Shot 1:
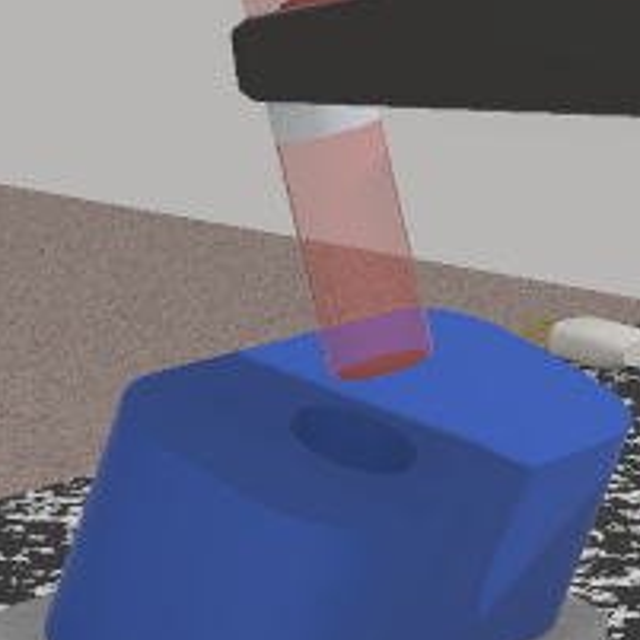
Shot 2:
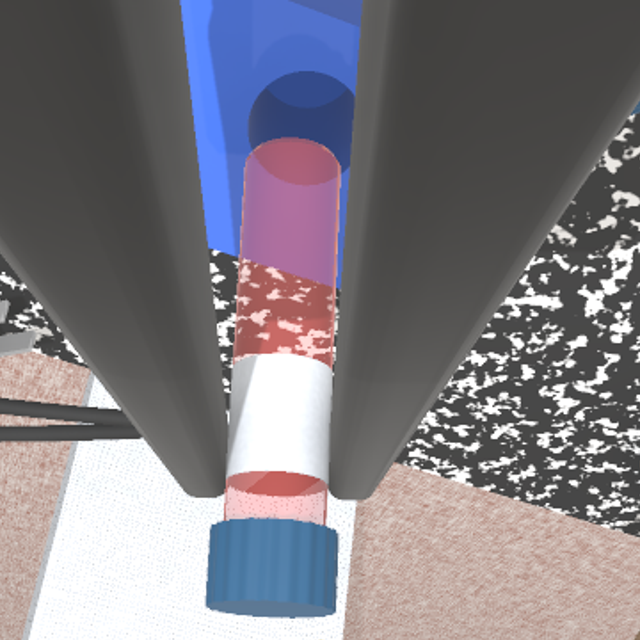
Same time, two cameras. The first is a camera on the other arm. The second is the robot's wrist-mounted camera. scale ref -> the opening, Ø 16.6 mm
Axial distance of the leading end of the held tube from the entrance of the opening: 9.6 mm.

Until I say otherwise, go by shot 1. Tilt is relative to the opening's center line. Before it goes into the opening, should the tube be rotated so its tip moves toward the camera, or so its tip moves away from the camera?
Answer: It should be rotated so its tip moves away from the camera.
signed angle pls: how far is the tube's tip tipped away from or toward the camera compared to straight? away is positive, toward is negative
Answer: -8°
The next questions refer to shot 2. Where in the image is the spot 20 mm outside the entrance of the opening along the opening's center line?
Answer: (305, 199)
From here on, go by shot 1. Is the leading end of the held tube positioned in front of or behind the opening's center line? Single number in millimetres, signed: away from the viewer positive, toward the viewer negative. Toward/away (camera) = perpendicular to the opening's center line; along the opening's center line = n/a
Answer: 1.7
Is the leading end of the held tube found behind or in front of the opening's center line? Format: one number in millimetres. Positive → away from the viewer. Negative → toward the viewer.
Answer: 1.7
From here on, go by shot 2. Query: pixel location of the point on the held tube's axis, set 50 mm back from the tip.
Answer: (274, 523)
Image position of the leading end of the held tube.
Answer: (293, 162)
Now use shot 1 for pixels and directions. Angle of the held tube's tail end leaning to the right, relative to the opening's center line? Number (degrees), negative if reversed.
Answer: -32
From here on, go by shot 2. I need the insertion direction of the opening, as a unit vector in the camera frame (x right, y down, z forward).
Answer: [0.02, -0.71, 0.70]
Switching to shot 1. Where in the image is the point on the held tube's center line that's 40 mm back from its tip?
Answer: (308, 48)
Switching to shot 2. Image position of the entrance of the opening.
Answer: (306, 130)
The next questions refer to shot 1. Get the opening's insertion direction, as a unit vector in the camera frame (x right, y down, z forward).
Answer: [-0.35, 0.92, 0.18]
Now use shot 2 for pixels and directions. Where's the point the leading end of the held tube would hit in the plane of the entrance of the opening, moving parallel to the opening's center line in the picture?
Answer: (294, 131)
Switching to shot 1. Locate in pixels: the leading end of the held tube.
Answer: (382, 365)
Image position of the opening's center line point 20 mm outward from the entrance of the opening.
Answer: (407, 293)
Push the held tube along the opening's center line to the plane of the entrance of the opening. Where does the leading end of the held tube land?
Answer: (357, 434)
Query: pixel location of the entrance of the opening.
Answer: (354, 439)
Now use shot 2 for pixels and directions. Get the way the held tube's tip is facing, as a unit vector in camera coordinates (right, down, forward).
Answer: [0.05, -0.98, 0.20]
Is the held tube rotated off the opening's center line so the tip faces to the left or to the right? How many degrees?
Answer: right, 1°
